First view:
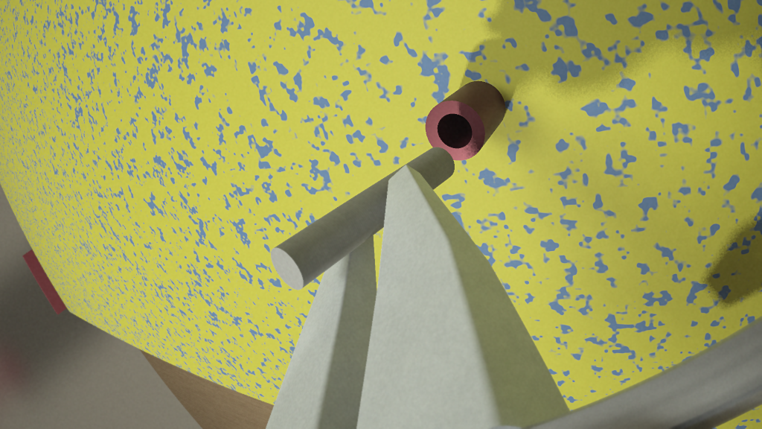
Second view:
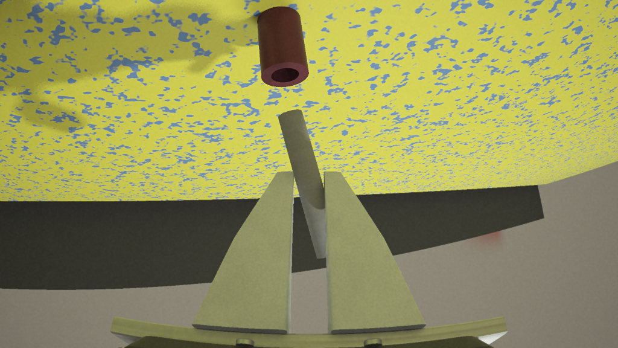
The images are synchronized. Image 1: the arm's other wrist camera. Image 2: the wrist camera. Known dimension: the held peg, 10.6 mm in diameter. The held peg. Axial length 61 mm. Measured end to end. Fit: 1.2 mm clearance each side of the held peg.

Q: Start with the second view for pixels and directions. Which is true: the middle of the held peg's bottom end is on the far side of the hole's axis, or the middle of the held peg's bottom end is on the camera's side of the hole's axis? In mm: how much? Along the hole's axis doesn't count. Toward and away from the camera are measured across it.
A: camera's side, 3.9 mm
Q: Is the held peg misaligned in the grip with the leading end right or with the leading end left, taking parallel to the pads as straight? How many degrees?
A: left, 16°
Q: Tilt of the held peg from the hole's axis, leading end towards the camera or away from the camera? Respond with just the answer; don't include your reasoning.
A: towards
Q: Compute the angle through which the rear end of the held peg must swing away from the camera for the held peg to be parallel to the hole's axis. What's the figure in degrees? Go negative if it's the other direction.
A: -7
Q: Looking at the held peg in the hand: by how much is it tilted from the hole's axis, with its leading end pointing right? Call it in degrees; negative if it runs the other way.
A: -8
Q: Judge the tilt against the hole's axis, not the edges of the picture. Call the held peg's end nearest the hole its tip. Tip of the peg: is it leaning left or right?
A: Left.
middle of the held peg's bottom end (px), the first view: (439, 163)
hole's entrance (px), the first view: (454, 131)
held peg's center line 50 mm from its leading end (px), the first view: (323, 243)
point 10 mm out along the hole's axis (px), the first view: (444, 140)
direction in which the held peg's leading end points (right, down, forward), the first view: [0.63, -0.45, 0.64]
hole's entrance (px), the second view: (285, 75)
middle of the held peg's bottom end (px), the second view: (290, 114)
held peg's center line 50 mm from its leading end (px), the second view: (322, 228)
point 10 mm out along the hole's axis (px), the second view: (287, 94)
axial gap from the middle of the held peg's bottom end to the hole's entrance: 21.9 mm
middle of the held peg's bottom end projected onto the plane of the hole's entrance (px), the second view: (284, 71)
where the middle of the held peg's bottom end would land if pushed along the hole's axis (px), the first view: (461, 139)
